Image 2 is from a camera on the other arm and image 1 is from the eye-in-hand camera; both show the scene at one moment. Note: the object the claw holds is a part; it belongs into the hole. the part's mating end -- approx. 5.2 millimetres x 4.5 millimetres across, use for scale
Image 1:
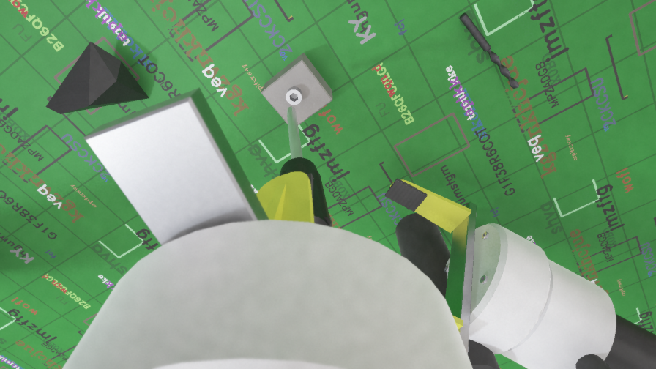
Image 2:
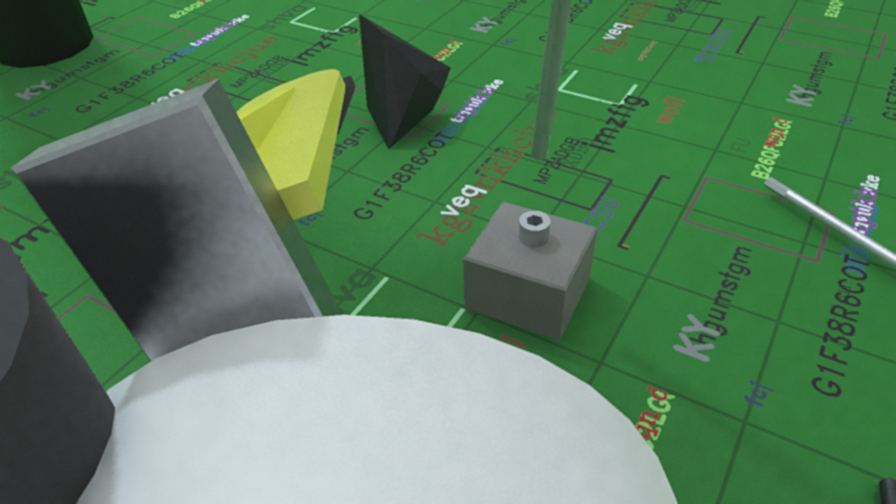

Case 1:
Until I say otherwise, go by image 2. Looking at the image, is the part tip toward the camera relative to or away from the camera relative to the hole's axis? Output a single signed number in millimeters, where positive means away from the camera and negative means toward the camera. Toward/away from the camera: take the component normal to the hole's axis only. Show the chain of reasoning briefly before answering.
Image 2: leading end at [539, 155], hole at [534, 220]
Image 1: leading end at [291, 110], hole at [293, 97]
Let g be the gap along the axis, d the offset away from image 2's camera, and s the offset to the right in image 2
s ≈ 0.0 mm
In image 2 it looks 19.4 mm out along the axis: 0.77 g + 0.64 d = 19.4
In image 1 it looks 0.0 mm across the axis (right is positive): -0.94 d + 0.35 s = 0.0
Solving: g = 25.2 mm, d = 0.0 mm
=> 0.0

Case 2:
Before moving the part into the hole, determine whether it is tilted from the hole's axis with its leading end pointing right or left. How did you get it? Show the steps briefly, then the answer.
Leading end at [539, 155]
30 mm back along its center line: [551, 69]
If it were straight, that would be at [545, 63]
The difference has a component of 6.8 px right
At about 3.76 px/mm, that's 6.8 / 3.76 = 1.8 mm
Its tail end leans asin(1.8 / 30) = 3° that way, so its leading end points left
=> left

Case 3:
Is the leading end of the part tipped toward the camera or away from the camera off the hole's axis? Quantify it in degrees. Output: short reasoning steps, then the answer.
If it were straight, the part would be seen about 55° from end-on
It's seen about 50° from end-on
Its tail end leans 55 - 50 = 5° toward the camera, so its leading end points away from the camera
=> away, 5°

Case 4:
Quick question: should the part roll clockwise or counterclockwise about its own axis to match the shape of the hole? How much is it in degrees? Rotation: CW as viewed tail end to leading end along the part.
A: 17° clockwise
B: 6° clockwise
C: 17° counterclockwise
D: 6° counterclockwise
C
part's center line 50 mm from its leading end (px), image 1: [295, 144]
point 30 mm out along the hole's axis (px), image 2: [539, 142]
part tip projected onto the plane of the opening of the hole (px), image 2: [534, 220]
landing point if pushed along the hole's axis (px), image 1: [293, 97]
